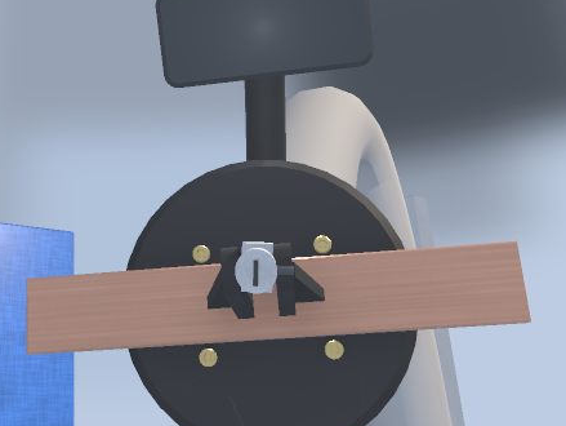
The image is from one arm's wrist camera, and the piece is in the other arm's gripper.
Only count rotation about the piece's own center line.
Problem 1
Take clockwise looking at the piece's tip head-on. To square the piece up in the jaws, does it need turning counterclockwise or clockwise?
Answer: counterclockwise

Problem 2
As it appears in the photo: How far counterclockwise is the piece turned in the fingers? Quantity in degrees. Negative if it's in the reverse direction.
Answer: -6
